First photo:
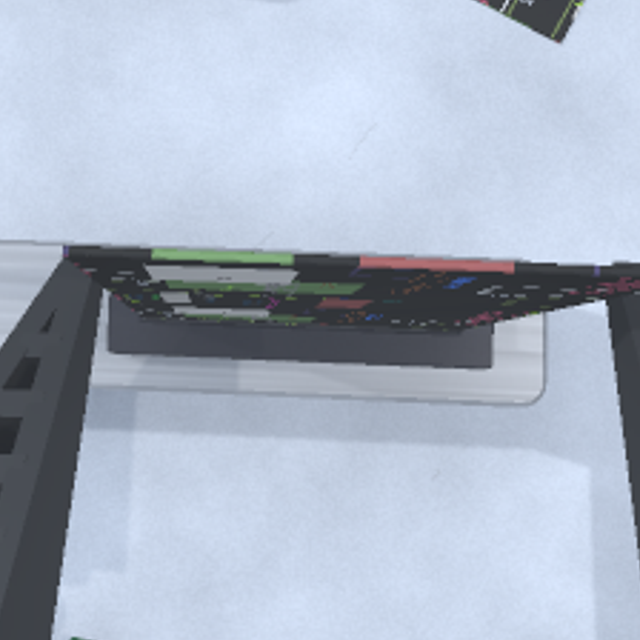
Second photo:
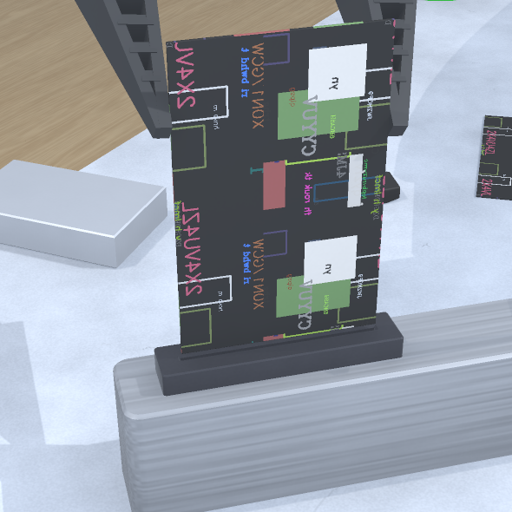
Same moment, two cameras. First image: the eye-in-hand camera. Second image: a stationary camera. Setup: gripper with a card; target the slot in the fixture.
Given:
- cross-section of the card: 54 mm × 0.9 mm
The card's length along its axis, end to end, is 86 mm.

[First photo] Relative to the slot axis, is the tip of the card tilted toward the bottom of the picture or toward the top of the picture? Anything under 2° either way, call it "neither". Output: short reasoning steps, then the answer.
Tip at [299, 321]
50 mm back along its center line: [331, 297]
If it were straight, that would be at [332, 299]
The difference has a component of 2.2 px toward the top of the picture
At about 8.24 px/mm, that's 2.2 / 8.24 = 0.3 mm
Its back end leans asin(0.3 / 50) = 0° that way
So: neither
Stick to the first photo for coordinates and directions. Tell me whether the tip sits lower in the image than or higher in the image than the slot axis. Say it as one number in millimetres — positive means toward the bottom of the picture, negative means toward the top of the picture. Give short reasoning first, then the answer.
Tip at [299, 321], slot at [299, 322]
Gap along the axis ≈ 1.3 mm
Pushed straight in, it lands at [298, 322]
Its miss has a component of 0.2 px toward the top of the picture
Scale that way ≈ 5.79 px/mm
Offset = 0.2 / 5.79 = 0.0 mm
So: 0.0
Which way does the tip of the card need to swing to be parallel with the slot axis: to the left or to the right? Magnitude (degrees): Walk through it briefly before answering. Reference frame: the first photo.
Tip at [299, 321]
50 mm back along its center line: [331, 297]
If it were straight, that would be at [332, 299]
The difference has a component of 0.7 px to the left
At about 8.29 px/mm, that's 0.7 / 8.29 = 0.1 mm
Its back end leans asin(0.1 / 50) = 0° that way
So: 0°
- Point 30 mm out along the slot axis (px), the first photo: [316, 310]
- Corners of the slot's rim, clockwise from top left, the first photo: [148, 312], [452, 324], [452, 332], [148, 319]
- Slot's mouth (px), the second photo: [279, 342]
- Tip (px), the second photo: [279, 338]
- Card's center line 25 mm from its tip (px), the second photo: [280, 258]
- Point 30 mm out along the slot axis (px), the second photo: [279, 246]
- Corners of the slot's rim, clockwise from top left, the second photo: [183, 355], [370, 326], [372, 329], [184, 358]
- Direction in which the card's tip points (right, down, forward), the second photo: [0.03, 0.86, 0.51]
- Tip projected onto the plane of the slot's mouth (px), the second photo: [279, 342]
